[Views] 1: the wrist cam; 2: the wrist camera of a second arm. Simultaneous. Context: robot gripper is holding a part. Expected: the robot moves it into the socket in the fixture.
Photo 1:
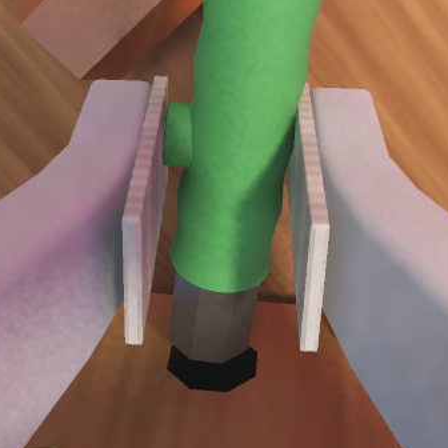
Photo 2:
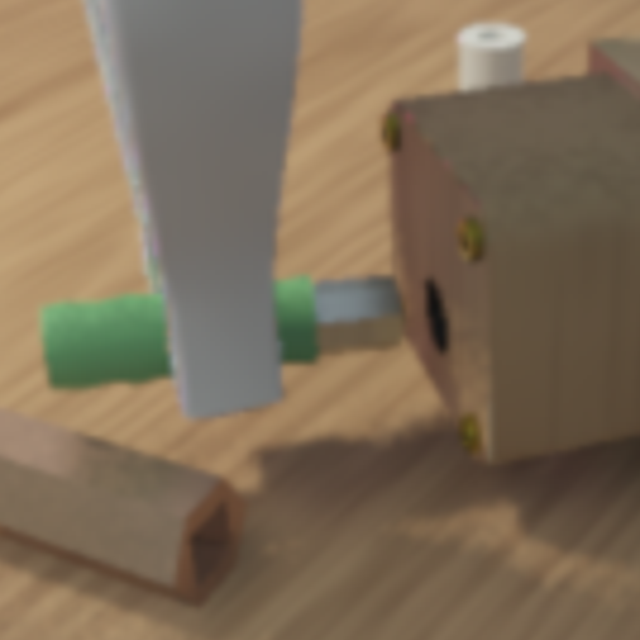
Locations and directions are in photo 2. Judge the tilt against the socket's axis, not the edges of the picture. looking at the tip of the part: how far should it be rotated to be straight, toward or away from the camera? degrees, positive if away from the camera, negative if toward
+4°

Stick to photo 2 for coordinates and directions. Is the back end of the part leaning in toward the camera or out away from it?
away

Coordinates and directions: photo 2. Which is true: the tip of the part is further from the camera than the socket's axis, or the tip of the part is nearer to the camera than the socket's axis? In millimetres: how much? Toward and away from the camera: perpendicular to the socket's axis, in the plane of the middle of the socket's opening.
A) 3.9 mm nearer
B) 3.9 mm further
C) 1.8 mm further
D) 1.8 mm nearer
D
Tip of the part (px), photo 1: [208, 335]
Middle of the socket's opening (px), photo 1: [212, 360]
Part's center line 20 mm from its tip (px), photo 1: [227, 211]
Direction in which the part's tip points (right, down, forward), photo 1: [-0.13, 0.86, 0.50]
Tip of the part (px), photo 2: [397, 311]
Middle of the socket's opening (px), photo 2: [436, 316]
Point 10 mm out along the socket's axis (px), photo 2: [374, 327]
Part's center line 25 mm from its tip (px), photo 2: [233, 328]
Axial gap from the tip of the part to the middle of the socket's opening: 6.4 mm
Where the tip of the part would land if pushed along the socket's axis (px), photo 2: [437, 303]
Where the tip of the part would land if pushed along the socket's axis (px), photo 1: [207, 372]

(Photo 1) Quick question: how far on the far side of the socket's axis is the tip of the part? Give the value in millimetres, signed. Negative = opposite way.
-2.5

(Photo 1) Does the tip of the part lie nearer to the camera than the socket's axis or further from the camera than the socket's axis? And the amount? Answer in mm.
2.5 mm nearer
